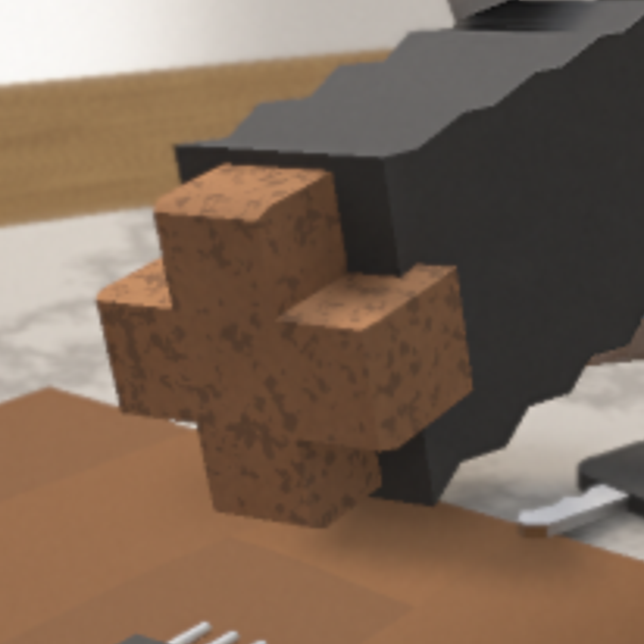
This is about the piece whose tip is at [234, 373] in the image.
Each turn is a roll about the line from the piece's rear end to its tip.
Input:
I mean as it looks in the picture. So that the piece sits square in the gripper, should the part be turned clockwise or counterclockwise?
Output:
counterclockwise

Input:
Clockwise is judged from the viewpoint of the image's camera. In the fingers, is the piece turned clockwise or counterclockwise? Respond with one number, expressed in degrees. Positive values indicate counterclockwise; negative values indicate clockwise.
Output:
-18.8

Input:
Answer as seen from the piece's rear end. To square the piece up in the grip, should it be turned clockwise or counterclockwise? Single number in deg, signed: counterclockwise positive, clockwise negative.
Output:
-18.8

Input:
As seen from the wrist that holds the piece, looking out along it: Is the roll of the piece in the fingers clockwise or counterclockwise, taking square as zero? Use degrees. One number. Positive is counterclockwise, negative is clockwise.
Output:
18.8
